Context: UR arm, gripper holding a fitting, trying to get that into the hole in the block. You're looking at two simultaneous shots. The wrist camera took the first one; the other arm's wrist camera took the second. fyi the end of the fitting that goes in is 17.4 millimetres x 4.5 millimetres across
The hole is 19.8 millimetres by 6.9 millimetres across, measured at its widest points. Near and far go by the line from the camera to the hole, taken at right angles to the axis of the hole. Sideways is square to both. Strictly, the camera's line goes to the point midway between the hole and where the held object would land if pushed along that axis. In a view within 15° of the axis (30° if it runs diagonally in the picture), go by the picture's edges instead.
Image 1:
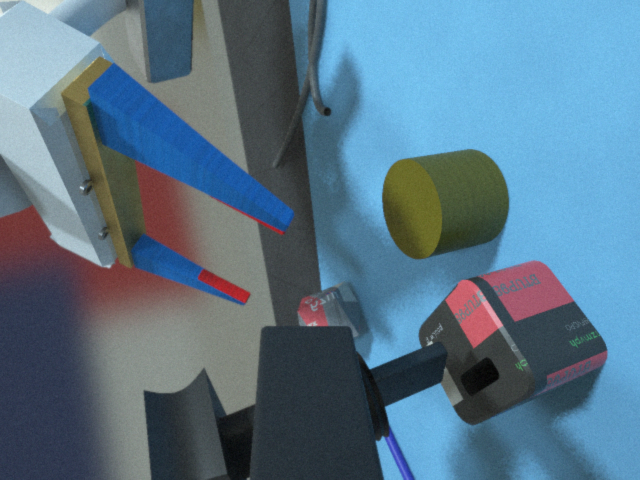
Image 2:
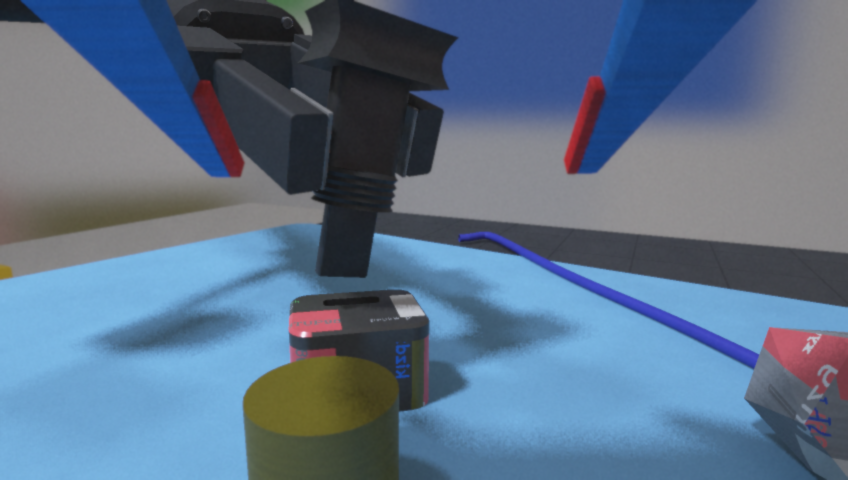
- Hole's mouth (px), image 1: (478, 377)
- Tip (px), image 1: (440, 362)
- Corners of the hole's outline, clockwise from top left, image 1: (458, 377), (488, 354), (501, 377), (469, 397)
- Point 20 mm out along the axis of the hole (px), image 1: (424, 398)
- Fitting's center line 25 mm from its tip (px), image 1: (365, 394)
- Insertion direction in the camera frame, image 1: [0.91, -0.19, 0.36]
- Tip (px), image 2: (341, 275)
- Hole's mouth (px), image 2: (351, 301)
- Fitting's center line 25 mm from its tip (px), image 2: (353, 200)
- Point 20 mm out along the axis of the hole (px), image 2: (350, 245)
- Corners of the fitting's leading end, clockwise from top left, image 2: (315, 272), (361, 274), (366, 277), (319, 276)
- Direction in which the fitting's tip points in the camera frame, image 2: [-0.18, 0.97, 0.16]
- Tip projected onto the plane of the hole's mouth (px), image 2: (342, 309)
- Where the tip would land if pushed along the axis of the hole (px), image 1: (471, 350)
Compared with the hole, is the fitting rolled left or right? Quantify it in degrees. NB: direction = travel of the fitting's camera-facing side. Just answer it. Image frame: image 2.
Right, 17 deg
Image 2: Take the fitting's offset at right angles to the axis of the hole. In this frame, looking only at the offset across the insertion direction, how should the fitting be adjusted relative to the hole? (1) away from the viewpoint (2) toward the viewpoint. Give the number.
1
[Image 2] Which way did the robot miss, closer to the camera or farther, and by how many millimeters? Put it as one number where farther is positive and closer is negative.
-7.5 mm
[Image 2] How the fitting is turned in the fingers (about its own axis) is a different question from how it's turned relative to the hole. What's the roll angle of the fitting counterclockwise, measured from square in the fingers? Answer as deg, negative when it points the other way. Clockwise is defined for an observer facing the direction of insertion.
-12
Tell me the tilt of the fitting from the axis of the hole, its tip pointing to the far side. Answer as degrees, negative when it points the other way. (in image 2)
-2
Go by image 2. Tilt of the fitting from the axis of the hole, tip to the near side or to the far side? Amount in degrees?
Near side, 2 deg
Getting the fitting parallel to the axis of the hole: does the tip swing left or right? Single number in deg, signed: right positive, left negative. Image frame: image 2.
10
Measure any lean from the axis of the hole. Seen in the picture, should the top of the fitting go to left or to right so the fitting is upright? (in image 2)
left
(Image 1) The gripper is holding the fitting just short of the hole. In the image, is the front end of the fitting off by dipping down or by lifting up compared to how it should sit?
up
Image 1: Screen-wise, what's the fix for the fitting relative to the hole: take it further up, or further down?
Take it further down on the screen.
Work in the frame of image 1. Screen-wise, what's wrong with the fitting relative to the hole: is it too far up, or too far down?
It's too far up on the screen.
